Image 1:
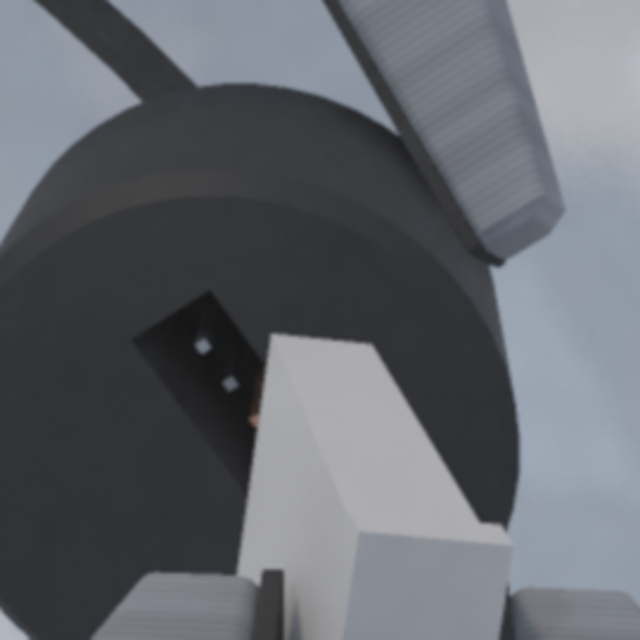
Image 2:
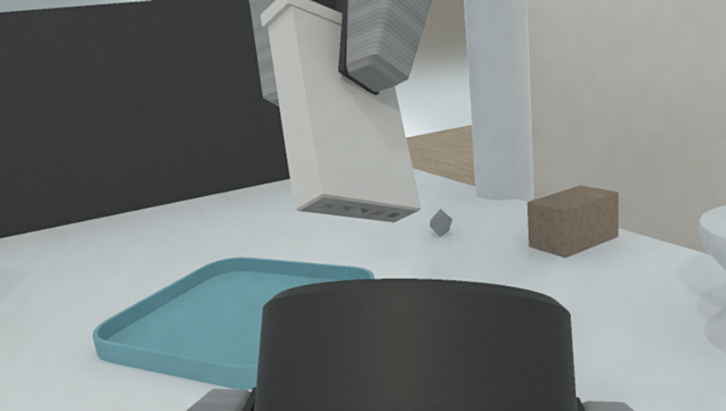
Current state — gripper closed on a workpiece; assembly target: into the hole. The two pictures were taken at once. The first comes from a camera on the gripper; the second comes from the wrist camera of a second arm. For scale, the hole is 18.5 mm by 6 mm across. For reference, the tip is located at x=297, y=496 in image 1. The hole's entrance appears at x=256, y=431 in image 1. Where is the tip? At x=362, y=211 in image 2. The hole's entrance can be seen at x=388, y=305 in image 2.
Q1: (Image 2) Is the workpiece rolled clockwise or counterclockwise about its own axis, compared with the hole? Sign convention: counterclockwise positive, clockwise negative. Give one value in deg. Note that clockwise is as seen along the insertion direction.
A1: -43
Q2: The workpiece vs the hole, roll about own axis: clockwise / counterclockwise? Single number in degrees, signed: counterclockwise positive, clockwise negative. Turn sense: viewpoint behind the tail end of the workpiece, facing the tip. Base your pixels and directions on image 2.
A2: -43
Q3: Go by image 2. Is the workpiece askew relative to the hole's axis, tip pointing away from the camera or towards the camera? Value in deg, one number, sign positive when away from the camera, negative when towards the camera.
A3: -1
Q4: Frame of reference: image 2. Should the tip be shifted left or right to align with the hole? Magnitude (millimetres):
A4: Right, 3.8 mm
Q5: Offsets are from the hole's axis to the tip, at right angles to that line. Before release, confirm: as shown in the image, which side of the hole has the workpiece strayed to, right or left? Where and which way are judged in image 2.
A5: Left
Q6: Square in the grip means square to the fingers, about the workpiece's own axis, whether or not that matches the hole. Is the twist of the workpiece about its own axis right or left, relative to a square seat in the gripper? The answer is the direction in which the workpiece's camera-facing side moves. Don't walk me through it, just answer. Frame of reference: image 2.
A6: Left
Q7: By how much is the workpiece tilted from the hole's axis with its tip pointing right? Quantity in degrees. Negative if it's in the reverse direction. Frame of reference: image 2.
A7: 12
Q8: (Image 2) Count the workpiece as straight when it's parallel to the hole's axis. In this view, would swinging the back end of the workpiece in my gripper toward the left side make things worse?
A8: Yes
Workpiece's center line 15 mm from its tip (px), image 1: x=340, y=615
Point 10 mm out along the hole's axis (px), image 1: x=244, y=509
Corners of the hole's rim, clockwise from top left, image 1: x=130, y=339, x=210, y=289, x=379, y=521, x=300, y=567
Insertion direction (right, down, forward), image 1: [0.07, -0.25, 0.97]
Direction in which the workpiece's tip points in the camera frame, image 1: [-0.10, -0.13, 0.99]
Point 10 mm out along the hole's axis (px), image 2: x=390, y=228
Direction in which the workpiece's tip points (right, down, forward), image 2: [0.17, 0.93, -0.32]
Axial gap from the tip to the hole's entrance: 12.4 mm
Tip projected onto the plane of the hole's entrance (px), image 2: x=358, y=304
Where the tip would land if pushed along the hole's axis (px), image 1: x=306, y=400
